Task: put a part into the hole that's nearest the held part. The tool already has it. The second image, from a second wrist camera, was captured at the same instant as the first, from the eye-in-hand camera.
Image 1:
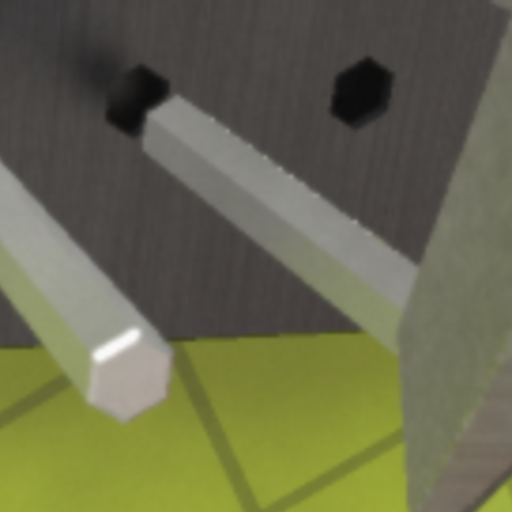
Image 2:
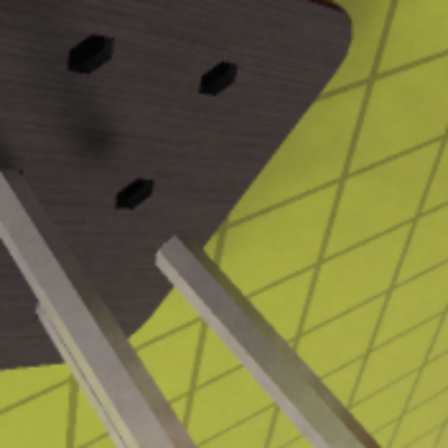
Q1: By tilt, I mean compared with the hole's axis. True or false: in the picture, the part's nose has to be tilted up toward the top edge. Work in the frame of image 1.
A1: False
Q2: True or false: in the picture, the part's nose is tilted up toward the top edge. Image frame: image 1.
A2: True
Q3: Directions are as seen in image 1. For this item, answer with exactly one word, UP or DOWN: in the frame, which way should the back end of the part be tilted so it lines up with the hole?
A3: UP
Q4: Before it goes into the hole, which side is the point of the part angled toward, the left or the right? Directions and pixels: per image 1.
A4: It's angled toward the left.
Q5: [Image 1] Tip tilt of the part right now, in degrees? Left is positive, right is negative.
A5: +4°
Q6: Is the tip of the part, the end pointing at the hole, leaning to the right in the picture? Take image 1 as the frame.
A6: No
